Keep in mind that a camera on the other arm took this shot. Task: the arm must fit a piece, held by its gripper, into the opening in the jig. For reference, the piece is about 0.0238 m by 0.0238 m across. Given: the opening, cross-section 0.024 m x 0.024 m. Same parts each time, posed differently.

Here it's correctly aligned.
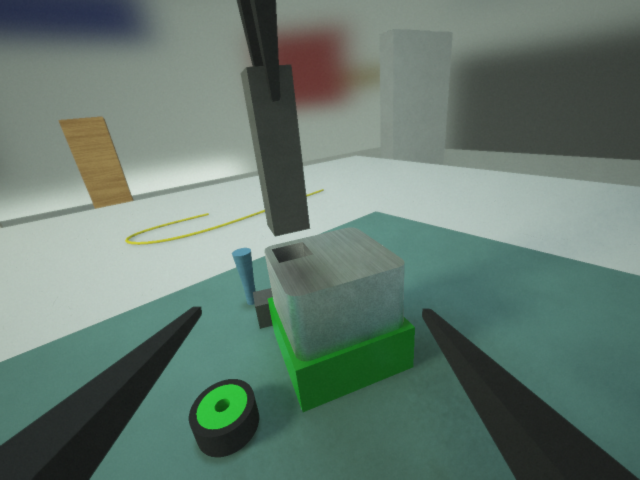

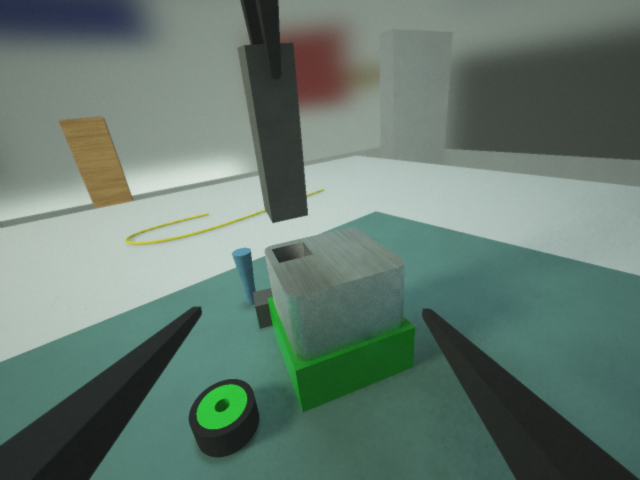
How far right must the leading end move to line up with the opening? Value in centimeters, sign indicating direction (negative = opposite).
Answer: 0.01
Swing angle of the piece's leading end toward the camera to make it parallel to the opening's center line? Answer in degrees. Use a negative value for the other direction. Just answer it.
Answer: 8
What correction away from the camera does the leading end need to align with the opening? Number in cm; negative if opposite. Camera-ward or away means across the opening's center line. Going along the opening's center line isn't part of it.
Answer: -0.19
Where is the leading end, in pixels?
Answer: [285, 212]

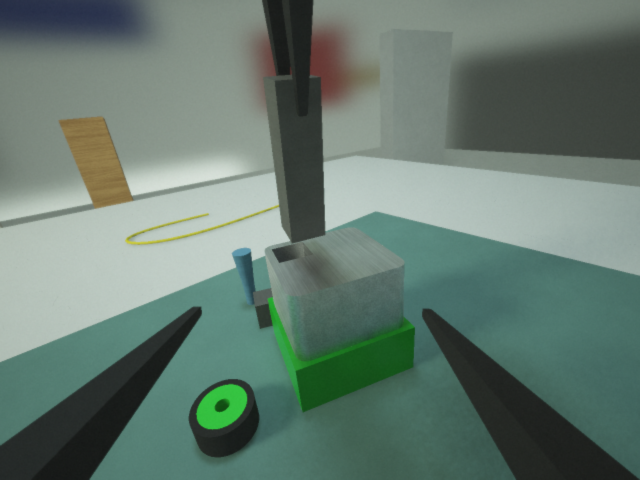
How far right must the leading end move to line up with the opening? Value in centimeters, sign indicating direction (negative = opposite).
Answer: -0.97
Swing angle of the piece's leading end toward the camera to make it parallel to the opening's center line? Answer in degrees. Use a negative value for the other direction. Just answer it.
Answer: 10
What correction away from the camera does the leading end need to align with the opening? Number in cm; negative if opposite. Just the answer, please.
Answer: -0.19
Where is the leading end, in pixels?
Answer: [303, 230]

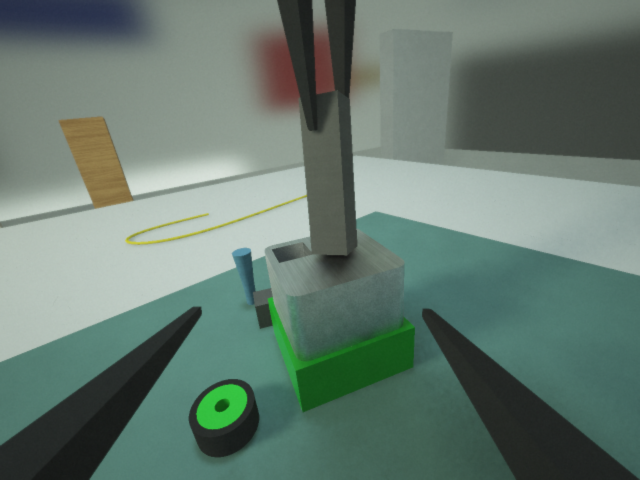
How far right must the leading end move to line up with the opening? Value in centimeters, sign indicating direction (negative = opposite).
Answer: -2.96
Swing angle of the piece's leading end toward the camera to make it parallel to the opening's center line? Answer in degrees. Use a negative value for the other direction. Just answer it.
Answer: -12
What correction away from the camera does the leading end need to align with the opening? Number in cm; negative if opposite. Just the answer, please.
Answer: 1.21
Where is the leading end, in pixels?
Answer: [335, 250]

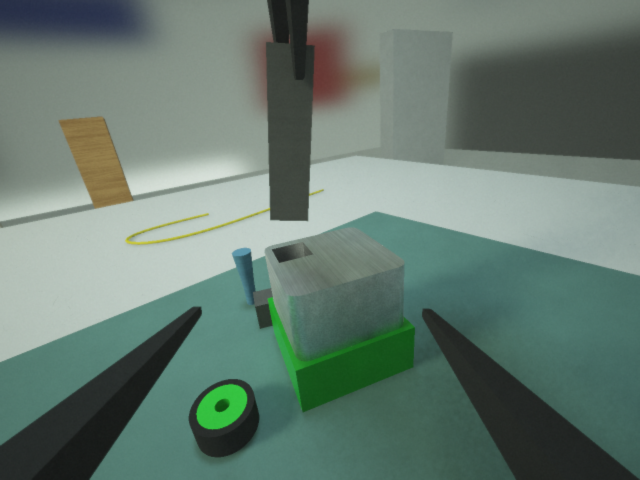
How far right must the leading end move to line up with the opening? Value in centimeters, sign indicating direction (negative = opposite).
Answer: -0.22
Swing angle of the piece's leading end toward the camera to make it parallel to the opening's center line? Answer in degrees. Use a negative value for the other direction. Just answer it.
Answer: 3
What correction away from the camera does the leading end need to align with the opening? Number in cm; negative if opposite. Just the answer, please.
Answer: 0.09
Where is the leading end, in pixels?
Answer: [289, 214]

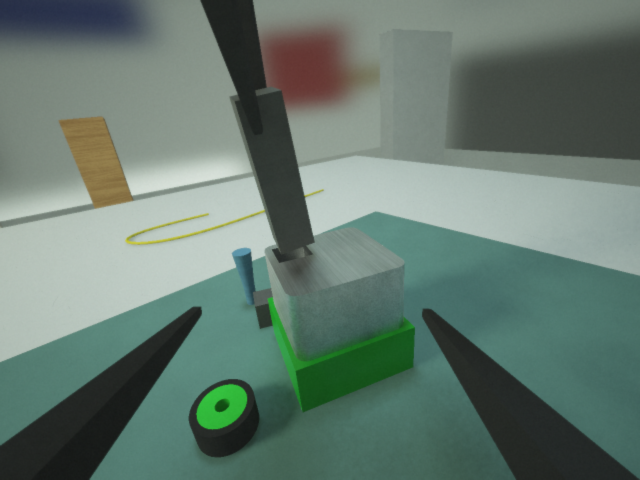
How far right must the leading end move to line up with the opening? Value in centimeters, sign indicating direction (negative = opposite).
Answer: -0.22
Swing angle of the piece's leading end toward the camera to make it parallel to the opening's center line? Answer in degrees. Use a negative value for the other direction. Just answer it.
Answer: 10
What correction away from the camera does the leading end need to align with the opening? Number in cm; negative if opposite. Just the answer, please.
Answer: -0.11
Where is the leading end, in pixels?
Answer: [293, 239]
